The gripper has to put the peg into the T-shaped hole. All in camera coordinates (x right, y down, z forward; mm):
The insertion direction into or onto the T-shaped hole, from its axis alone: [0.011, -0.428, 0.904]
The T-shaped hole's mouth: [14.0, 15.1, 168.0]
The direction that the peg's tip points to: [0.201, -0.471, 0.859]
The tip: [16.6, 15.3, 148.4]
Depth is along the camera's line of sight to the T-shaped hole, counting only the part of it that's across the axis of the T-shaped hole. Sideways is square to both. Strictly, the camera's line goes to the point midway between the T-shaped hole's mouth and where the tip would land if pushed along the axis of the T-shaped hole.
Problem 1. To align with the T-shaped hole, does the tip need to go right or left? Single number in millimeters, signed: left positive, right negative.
4

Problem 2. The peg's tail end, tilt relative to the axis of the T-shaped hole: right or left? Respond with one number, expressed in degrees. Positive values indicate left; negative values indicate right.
11

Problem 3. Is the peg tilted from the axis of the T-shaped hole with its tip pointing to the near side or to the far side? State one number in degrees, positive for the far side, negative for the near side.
-1

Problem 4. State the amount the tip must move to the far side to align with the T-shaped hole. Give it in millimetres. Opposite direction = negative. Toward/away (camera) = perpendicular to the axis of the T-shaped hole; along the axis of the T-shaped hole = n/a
8
